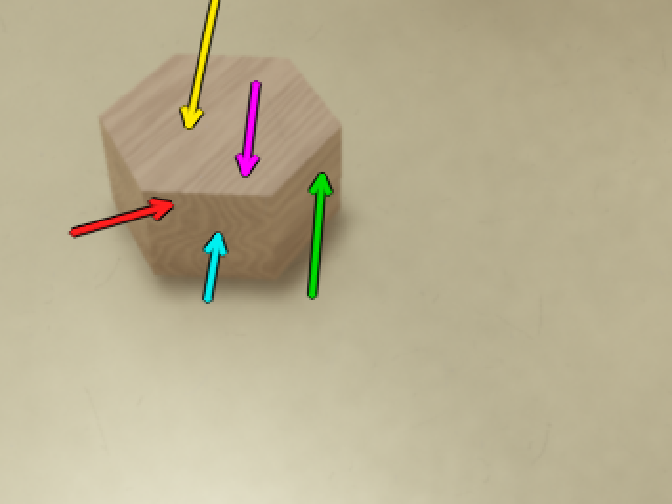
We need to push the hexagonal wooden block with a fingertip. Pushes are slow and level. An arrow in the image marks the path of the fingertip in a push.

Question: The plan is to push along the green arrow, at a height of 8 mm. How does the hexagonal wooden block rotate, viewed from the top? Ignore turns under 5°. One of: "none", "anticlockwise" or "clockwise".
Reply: anticlockwise
